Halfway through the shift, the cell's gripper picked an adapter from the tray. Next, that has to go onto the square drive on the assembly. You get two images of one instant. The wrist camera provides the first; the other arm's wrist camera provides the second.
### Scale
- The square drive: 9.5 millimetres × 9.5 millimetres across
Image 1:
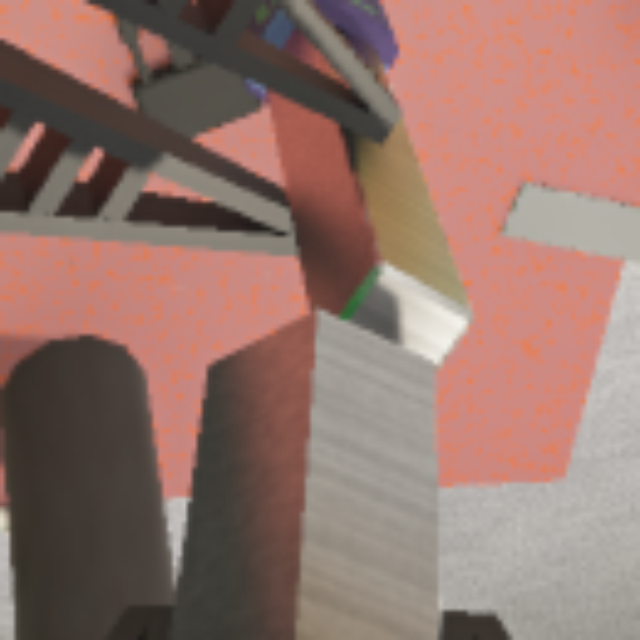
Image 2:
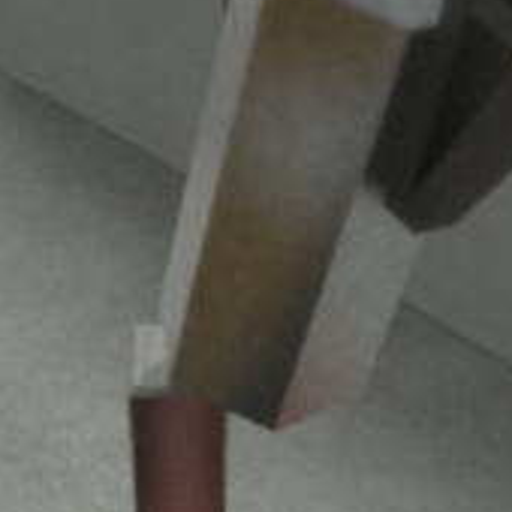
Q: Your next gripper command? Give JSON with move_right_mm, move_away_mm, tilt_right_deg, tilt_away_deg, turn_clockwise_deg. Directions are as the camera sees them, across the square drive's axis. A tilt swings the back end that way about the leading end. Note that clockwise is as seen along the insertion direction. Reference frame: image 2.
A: {"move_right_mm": -7.5, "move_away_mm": 2.3, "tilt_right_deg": -11, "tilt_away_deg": 1, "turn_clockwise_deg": 6}
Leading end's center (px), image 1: (324, 414)
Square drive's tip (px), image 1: (396, 337)
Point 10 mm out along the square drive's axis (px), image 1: (412, 395)
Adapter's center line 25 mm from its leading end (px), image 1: (311, 628)
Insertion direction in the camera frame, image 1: [-0.08, -0.41, 0.91]
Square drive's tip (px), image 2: (177, 355)
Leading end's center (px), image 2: (258, 349)
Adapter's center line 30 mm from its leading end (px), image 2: (343, 75)
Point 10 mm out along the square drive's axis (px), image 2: (175, 273)
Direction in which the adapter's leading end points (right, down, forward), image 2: [-0.19, 0.69, 0.70]
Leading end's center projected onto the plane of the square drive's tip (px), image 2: (257, 372)
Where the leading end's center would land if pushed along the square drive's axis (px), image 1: (321, 397)
